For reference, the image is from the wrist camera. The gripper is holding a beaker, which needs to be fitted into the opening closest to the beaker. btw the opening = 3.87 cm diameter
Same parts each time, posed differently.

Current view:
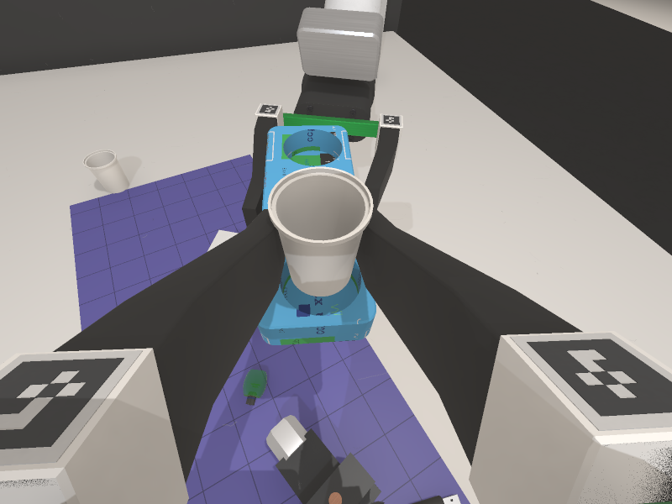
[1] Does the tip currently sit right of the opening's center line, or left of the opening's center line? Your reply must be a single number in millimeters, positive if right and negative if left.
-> 0
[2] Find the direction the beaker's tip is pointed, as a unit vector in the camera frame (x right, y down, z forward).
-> [-0.04, 0.58, 0.81]

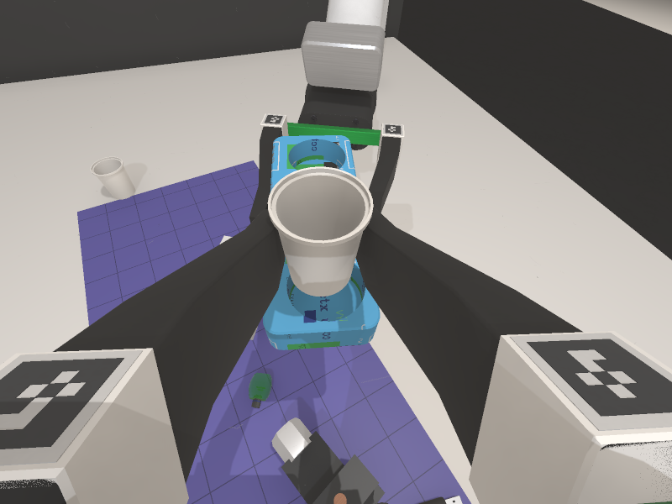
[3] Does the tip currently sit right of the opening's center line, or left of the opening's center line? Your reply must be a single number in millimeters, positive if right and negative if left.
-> -3
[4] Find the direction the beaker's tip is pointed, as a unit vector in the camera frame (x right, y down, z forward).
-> [-0.04, 0.58, 0.81]

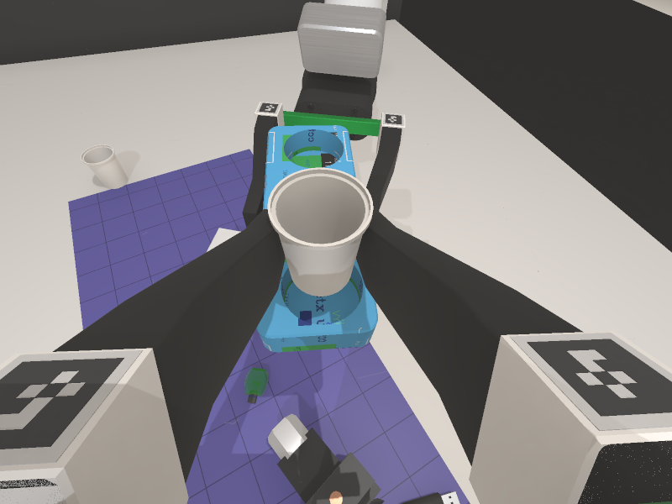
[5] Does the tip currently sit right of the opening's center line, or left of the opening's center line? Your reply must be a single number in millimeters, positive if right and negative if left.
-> -1
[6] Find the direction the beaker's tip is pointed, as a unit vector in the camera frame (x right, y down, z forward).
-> [-0.04, 0.56, 0.83]

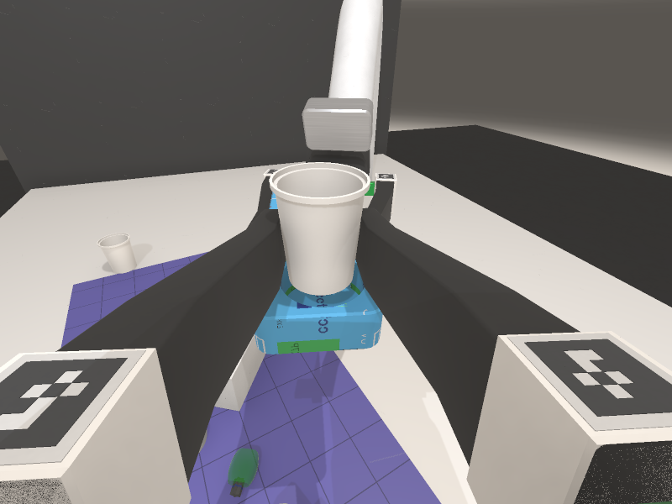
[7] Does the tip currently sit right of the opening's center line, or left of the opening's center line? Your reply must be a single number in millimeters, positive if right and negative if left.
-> -1
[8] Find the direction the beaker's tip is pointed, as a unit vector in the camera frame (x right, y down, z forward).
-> [-0.02, 0.83, 0.55]

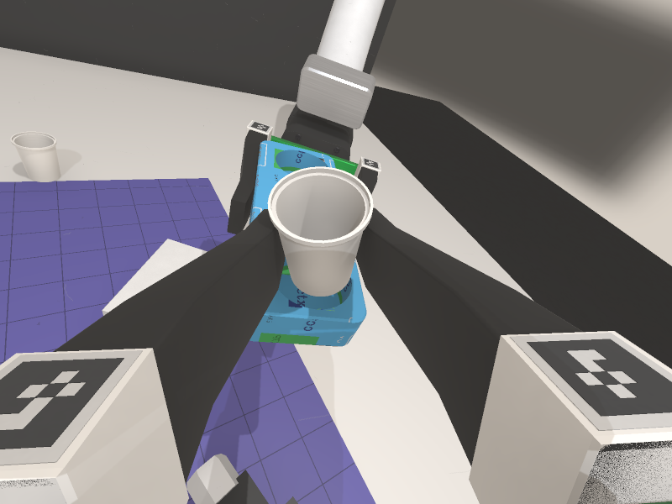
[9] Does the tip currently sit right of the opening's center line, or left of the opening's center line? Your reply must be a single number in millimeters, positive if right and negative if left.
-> 2
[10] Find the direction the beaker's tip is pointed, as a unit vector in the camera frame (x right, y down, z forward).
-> [-0.04, 0.58, 0.81]

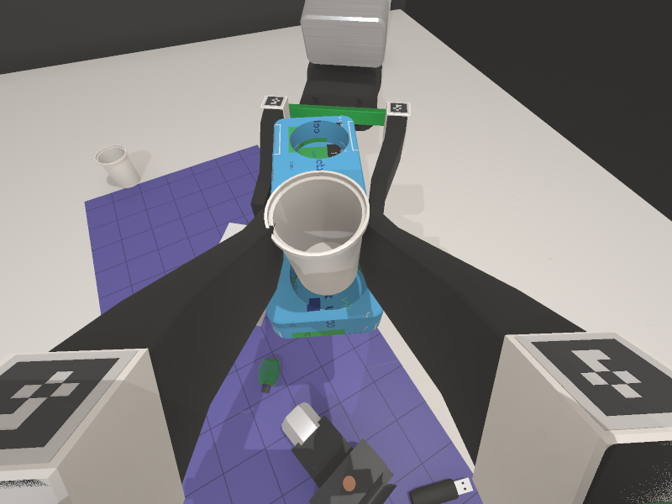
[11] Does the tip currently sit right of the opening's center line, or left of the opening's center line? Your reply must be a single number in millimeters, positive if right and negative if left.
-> -1
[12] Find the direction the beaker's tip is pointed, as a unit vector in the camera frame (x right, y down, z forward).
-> [0.06, 0.49, 0.87]

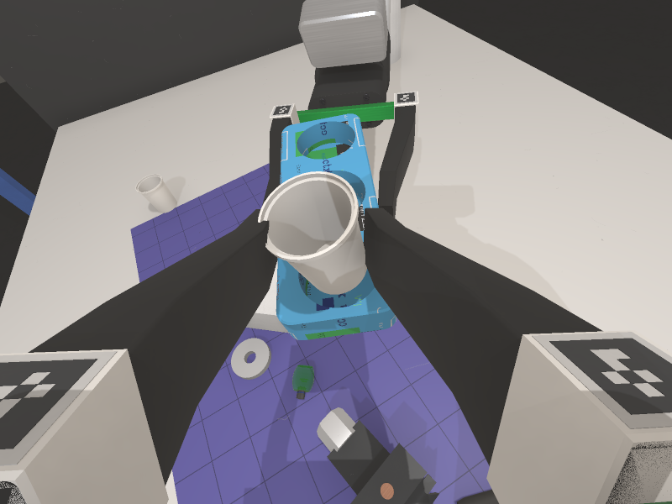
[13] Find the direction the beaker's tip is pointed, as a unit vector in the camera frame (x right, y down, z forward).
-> [0.25, 0.46, 0.85]
